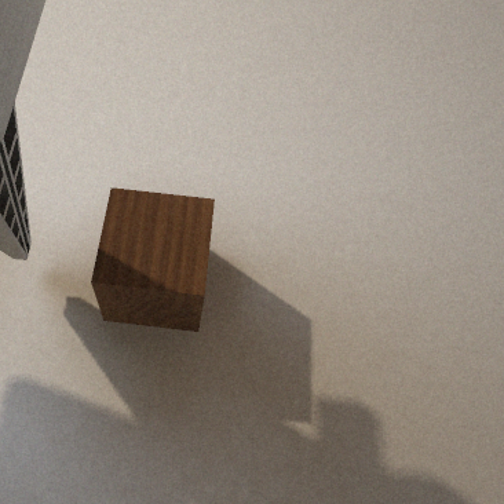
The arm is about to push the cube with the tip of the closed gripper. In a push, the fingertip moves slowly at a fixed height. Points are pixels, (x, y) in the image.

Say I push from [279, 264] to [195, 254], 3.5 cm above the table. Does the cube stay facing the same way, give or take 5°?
Yes
